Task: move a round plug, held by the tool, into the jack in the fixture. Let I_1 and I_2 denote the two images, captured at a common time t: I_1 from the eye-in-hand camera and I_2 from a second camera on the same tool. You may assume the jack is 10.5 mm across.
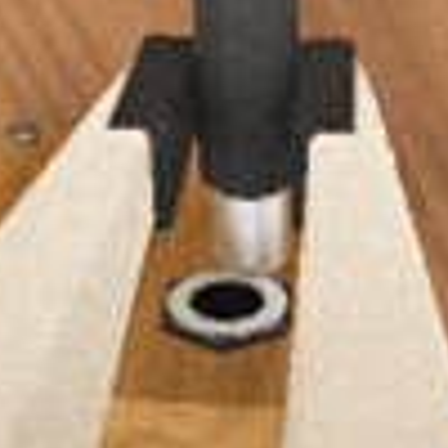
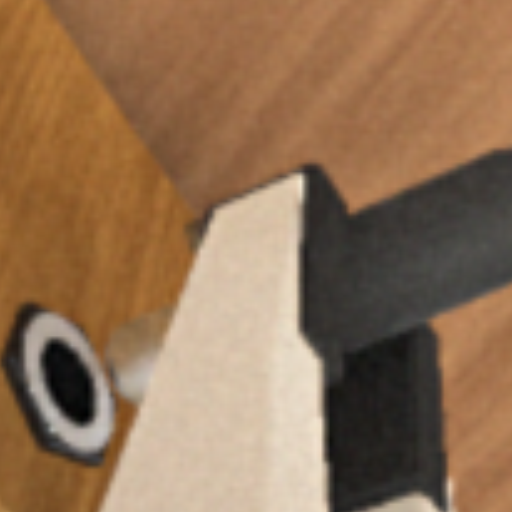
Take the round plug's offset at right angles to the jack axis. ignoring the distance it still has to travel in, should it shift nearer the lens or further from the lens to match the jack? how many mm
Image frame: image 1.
nearer the lens, 2.6 mm
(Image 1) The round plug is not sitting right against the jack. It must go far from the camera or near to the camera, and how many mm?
Near to the camera, by 2.6 mm.
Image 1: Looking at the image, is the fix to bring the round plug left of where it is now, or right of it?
The fix is to bring it left.
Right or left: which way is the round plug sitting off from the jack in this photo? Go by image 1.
right
